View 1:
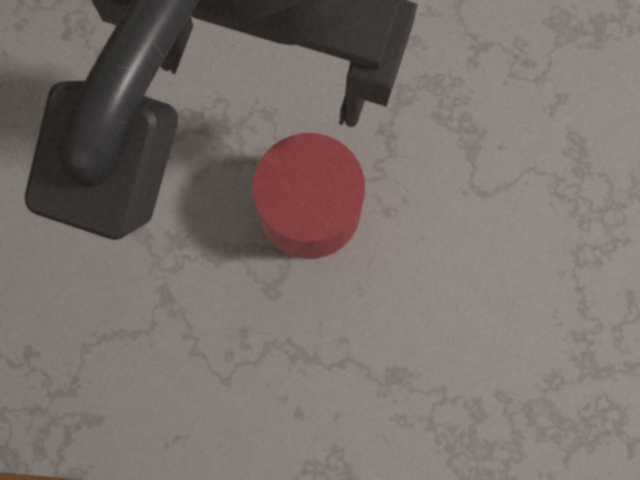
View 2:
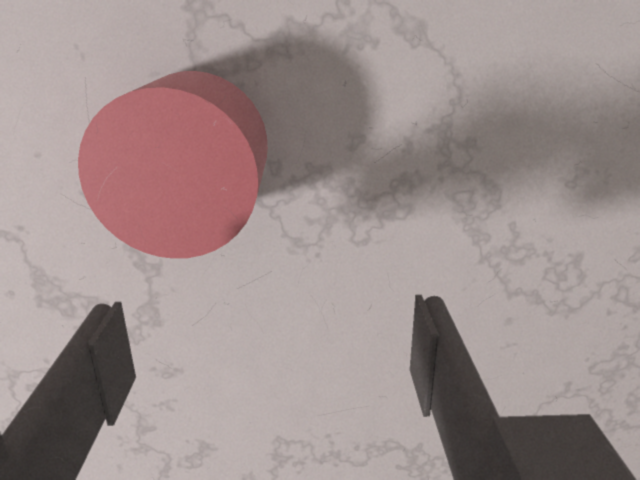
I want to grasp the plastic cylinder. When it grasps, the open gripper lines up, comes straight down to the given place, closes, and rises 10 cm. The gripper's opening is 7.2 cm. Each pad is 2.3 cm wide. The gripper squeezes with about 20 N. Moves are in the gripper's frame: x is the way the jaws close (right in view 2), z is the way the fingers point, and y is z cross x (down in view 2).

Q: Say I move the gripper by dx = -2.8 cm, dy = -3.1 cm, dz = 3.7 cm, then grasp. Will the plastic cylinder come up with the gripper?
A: Yes

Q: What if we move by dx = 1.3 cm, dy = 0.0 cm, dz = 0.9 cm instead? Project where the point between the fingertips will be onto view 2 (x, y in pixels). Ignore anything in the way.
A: (323, 317)
